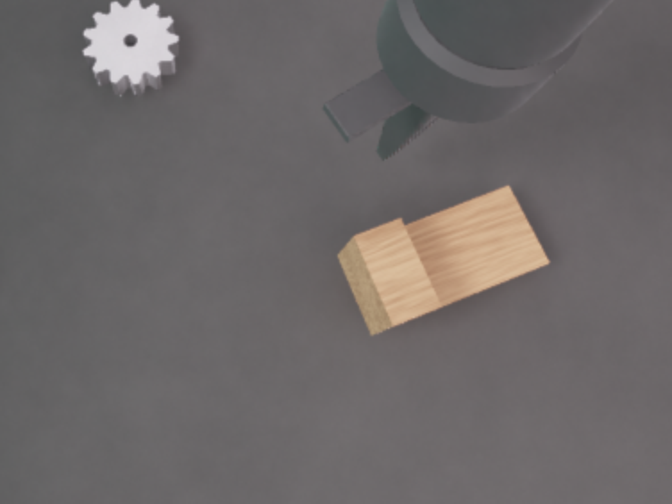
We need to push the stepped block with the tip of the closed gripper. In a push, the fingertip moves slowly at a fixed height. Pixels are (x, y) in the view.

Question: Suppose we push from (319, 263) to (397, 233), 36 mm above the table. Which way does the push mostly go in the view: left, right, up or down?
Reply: right

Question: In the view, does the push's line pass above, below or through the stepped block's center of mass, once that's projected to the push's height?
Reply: Above it

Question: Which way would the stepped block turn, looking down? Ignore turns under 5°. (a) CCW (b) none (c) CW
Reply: c
